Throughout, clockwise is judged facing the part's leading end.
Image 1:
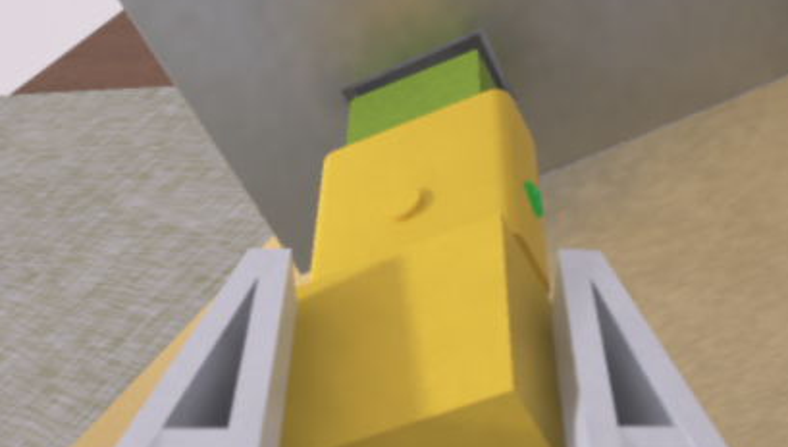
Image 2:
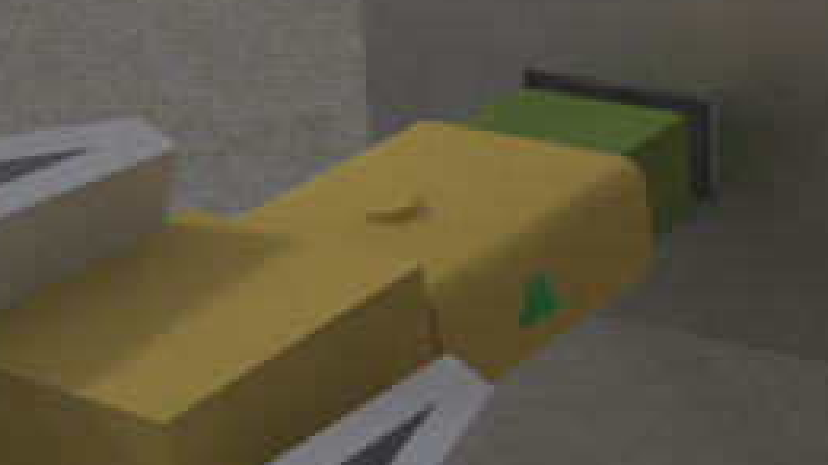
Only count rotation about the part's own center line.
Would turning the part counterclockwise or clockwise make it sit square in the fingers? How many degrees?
Counterclockwise, 26.1 degrees
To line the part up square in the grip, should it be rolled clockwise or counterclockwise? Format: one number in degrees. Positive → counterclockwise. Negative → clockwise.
+26.1
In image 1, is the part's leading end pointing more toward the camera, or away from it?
Away
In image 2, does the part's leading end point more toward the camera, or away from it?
Away
